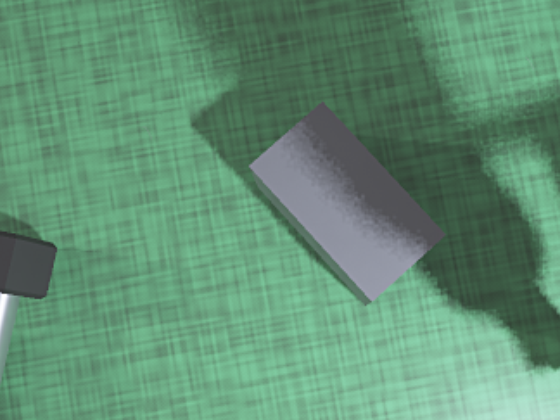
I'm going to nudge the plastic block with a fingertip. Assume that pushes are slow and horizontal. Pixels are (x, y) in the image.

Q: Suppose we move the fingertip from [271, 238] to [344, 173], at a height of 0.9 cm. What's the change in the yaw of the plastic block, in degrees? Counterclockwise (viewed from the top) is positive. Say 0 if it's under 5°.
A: -47
